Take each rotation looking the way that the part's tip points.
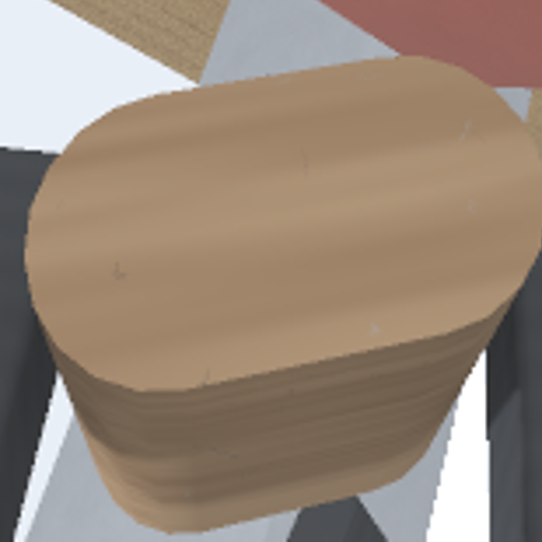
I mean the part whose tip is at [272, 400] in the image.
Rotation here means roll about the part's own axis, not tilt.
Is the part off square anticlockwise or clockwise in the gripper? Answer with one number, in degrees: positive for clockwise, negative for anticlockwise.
-16

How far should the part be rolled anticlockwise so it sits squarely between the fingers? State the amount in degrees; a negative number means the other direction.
-16
